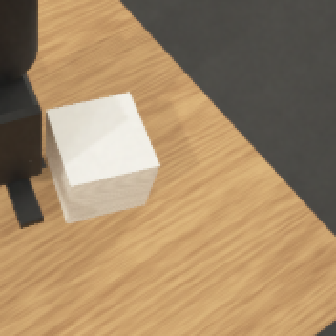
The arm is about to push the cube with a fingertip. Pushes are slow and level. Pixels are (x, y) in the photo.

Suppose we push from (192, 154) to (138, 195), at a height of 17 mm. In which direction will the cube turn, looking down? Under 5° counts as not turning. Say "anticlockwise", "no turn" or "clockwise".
clockwise
